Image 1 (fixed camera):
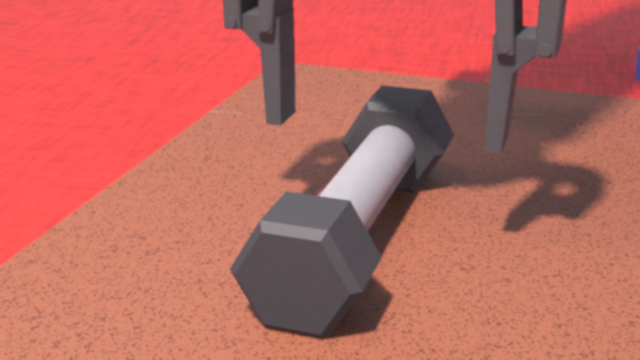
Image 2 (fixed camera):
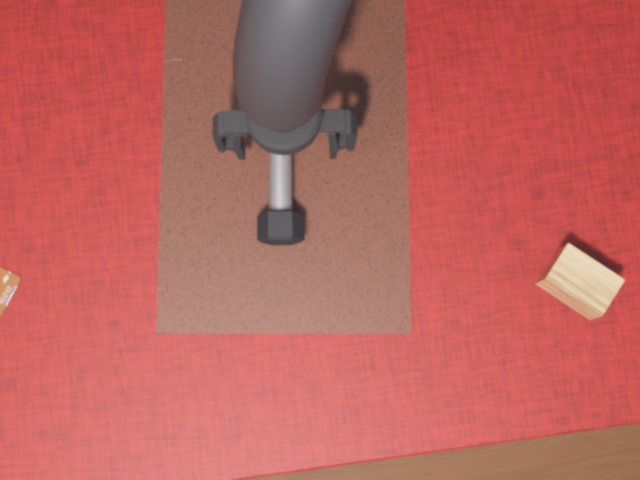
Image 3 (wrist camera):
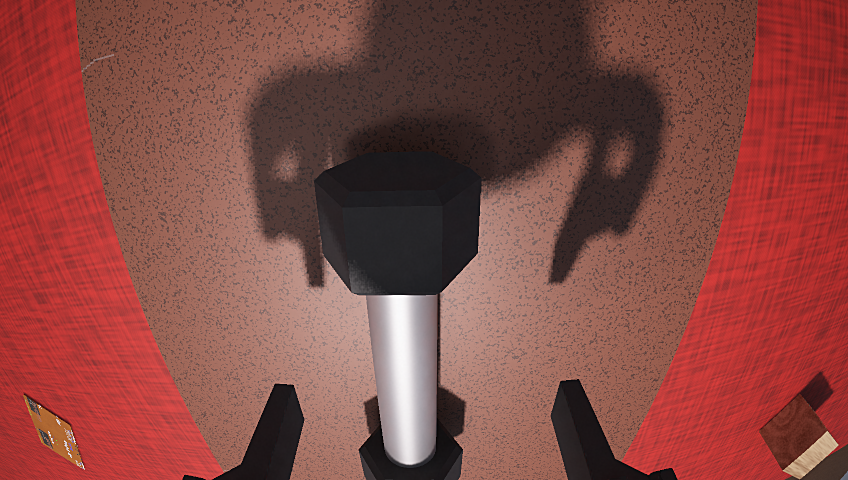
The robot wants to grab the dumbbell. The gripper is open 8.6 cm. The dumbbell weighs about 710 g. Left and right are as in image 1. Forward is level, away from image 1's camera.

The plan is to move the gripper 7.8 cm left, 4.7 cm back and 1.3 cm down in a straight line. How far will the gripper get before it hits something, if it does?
About 6.7 cm
